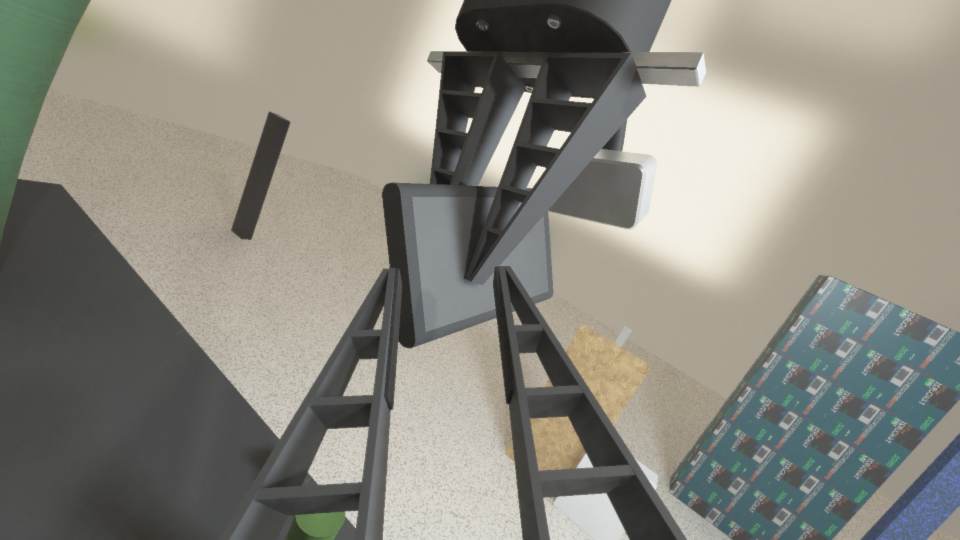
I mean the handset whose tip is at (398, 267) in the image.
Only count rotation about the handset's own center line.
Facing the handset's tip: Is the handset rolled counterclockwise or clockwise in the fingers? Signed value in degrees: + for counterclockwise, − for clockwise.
19
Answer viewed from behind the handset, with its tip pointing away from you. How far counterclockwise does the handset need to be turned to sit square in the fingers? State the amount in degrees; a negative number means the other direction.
19
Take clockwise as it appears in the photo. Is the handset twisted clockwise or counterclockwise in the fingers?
counterclockwise
